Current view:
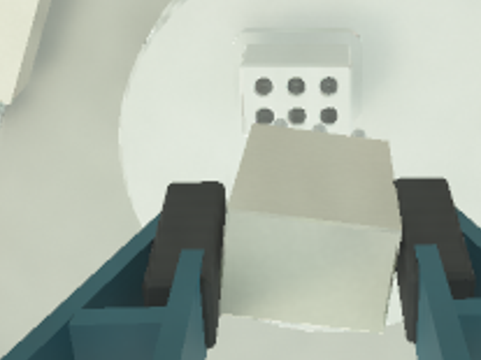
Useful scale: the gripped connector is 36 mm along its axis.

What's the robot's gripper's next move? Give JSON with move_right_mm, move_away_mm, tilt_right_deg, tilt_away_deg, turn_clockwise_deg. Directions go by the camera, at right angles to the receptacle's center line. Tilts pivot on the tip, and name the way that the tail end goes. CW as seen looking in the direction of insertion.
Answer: {"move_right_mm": -3.0, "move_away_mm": 3.9, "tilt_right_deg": 2, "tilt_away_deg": 5, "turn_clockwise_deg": -8}
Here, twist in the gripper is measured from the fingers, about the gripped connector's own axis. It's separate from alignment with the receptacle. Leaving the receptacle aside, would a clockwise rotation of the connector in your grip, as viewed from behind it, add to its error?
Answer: Yes
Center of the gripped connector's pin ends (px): (316,149)
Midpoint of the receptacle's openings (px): (296,102)
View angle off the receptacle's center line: 21.6°
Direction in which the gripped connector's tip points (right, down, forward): [-0.02, -0.36, 0.93]
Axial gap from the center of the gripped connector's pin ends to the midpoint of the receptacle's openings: 26 mm
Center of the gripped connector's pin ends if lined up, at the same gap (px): (293,175)
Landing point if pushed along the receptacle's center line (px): (316,79)
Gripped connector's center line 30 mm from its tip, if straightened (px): (317,272)
